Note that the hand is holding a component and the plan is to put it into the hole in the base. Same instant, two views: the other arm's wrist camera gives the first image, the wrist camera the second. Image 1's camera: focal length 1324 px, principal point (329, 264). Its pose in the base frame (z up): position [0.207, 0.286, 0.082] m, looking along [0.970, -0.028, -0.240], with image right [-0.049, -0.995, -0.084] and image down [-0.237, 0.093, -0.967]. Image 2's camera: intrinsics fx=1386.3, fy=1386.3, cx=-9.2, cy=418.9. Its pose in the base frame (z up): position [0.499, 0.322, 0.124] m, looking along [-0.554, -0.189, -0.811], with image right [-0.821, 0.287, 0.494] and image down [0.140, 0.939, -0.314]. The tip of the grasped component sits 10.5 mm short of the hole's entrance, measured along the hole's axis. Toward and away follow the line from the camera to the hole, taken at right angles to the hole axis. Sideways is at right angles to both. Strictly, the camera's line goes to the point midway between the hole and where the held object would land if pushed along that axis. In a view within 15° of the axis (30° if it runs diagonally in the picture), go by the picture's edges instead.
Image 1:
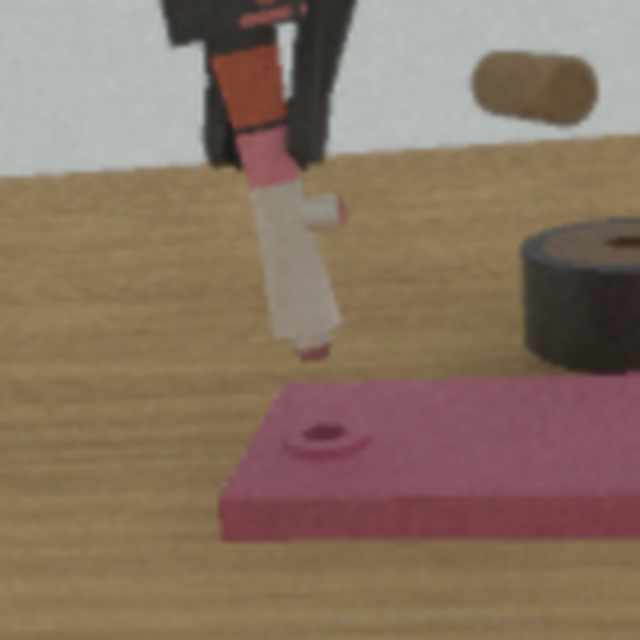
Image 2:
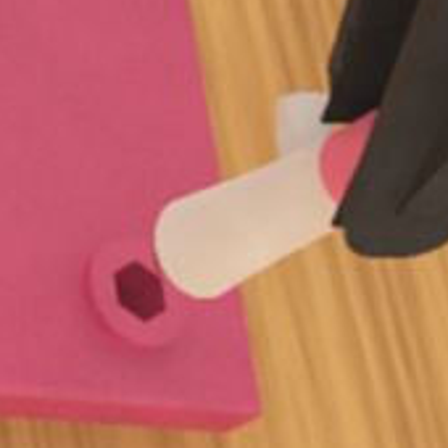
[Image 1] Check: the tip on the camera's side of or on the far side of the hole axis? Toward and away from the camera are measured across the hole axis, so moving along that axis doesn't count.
Far side

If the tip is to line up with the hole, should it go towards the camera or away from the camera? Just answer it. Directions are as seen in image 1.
Towards
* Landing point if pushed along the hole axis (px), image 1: (320, 423)
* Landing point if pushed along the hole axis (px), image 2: (113, 299)
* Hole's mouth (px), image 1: (325, 432)
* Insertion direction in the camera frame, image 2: [-0.49, 0.31, 0.81]
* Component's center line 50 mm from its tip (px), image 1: (241, 34)
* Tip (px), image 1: (314, 358)

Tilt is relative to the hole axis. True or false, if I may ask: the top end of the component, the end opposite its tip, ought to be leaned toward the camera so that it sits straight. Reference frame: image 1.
True
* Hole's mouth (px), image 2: (140, 291)
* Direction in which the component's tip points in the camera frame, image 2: [-0.47, 0.18, 0.86]
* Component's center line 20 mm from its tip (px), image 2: (294, 200)

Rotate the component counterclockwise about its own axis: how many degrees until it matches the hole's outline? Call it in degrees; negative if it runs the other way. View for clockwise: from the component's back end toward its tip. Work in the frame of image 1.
1.8
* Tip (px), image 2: (169, 261)

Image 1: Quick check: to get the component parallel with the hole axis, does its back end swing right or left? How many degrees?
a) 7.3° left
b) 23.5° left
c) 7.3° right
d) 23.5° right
c

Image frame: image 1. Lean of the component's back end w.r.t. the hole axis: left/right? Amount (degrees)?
Left, 7.3°
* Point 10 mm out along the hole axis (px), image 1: (319, 370)

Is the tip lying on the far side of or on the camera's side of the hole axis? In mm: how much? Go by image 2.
Camera's side, 4.1 mm

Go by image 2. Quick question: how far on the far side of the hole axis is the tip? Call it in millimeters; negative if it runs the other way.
-4.1

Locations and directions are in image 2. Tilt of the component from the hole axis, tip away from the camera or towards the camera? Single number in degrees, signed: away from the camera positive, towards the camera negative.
5.9

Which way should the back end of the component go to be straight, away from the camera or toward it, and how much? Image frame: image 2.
Away from the camera, 5.9 degrees.
